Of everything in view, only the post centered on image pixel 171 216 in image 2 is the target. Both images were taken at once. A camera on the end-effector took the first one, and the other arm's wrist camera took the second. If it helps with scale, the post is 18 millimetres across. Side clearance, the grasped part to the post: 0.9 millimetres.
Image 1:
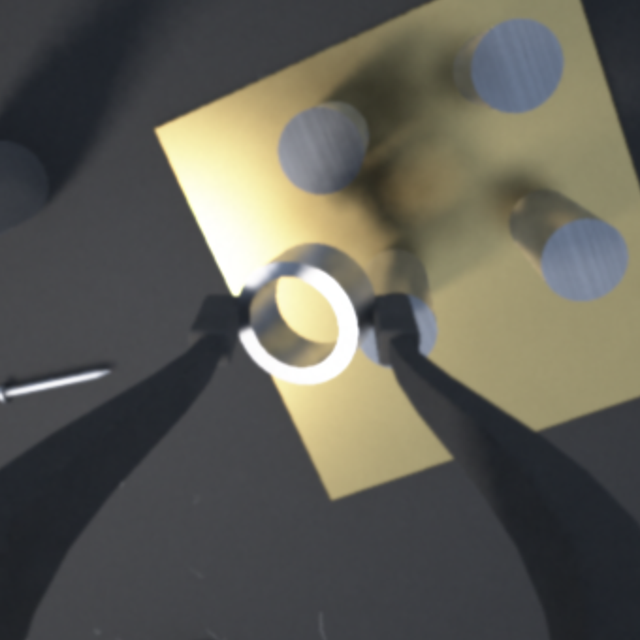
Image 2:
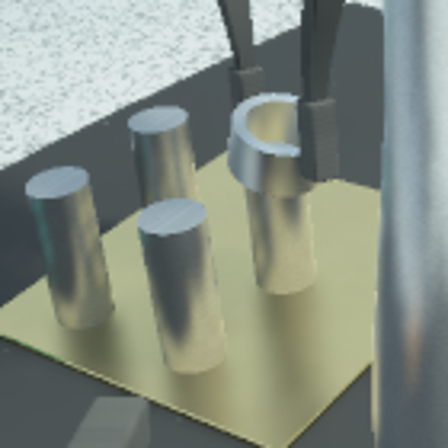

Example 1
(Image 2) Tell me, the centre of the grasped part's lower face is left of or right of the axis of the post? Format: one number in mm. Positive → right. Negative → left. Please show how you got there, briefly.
Leading end at (276, 164), post at (171, 216)
Gap along the axis ≈ 3.8 mm
Pushed straight on, it lands at (278, 177)
Its miss has a component of 110.8 px right
Scale that way ≈ 3.89 px/mm
Offset = 110.8 / 3.89 = 28.5 mm
So: 28.5

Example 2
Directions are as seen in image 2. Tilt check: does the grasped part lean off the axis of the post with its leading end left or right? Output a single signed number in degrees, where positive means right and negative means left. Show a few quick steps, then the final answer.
Leading end at (276, 164)
10 mm back along its center line: (281, 134)
If it were straight, that would be at (273, 130)
The difference has a component of 7.3 px right
At about 3.91 px/mm, that's 7.3 / 3.91 = 1.9 mm
Its tail end leans asin(1.9 / 10) = 11° that way, so its leading end points left
So: -11

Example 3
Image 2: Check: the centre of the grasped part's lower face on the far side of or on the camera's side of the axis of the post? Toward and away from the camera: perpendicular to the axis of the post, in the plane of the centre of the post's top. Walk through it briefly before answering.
Leading end at (276, 164), post at (171, 216)
Gap along the axis ≈ 3.8 mm
Pushed straight on, it lands at (278, 177)
Its miss has a component of 23.7 px away from the camera
Scale that way ≈ 1.85 px/mm
Offset = 23.7 / 1.85 = 12.8 mm
So: far side

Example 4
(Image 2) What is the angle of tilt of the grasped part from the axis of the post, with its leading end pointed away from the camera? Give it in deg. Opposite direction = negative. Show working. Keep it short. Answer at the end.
If it were straight, the grasped part would be seen about 63° from end-on
It's seen about 51° from end-on
Its tail end leans 63 - 51 = 12° towards the camera, so its leading end points away from the camera
So: 12
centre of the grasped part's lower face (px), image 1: (318, 300)
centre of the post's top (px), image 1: (320, 151)
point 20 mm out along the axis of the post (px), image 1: (310, 162)
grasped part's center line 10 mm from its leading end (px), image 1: (301, 317)
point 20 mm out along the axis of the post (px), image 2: (160, 145)
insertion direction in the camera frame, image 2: [0.06, 0.77, 0.64]
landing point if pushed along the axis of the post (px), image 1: (320, 295)

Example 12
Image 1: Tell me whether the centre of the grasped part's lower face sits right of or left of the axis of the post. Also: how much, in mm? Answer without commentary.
left, 0.1 mm
